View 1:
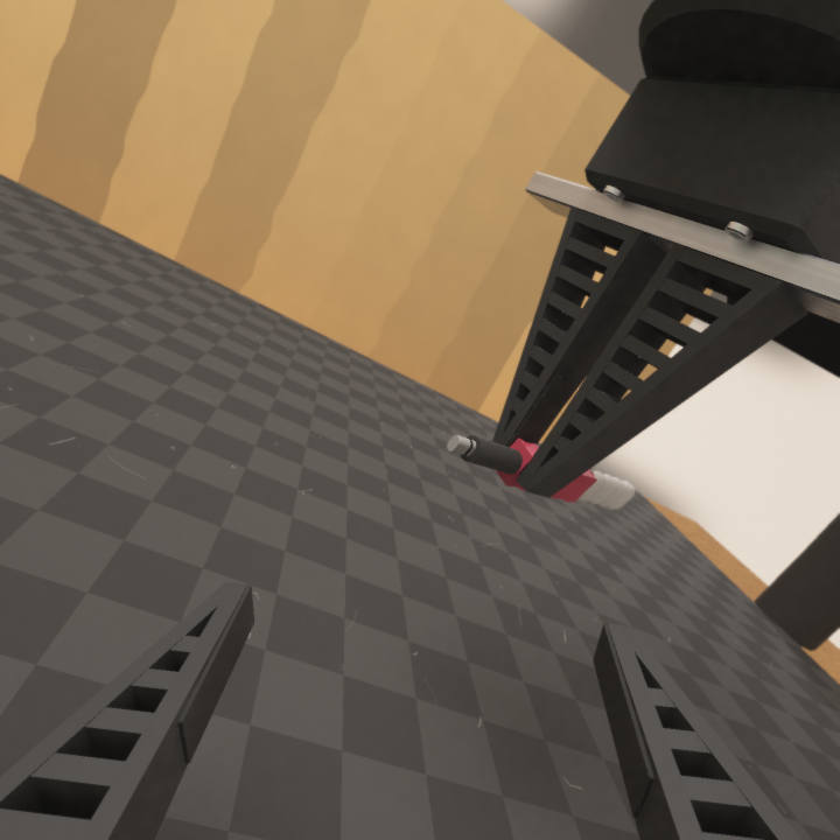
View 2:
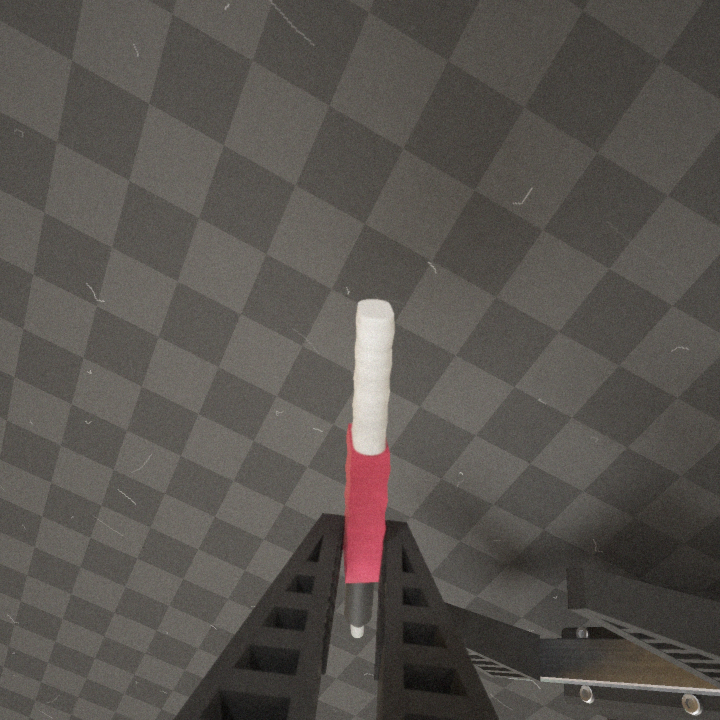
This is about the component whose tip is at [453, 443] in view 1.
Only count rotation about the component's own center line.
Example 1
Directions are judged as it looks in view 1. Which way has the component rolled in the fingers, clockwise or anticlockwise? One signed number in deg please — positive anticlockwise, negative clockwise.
-9.1
